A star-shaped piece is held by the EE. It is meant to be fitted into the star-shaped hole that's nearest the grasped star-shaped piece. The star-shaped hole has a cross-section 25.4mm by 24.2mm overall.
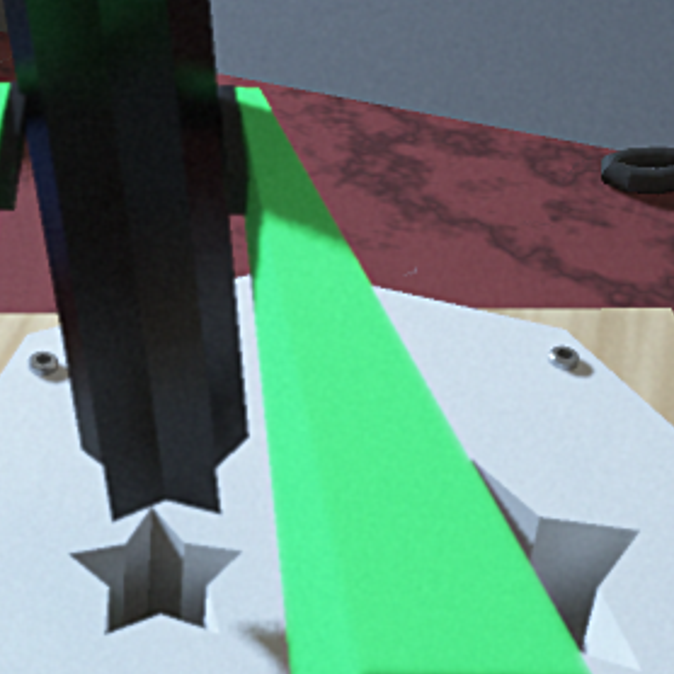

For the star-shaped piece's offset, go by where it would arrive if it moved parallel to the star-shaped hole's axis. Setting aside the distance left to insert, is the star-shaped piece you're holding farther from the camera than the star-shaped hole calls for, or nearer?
Farther
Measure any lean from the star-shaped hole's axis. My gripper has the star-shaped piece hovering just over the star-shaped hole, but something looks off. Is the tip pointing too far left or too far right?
Too far right.
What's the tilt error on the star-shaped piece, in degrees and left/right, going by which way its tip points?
7° right
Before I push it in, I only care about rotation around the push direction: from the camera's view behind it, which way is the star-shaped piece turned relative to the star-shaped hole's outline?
Clockwise
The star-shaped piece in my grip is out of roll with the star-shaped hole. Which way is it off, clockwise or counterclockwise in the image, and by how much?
Clockwise, by 3°.
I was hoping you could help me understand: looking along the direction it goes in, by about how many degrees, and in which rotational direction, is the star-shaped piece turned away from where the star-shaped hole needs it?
3° clockwise
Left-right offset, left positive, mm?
-1 mm
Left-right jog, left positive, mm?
1 mm
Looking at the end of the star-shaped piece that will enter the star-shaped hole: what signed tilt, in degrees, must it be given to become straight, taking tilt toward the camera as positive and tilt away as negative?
3°
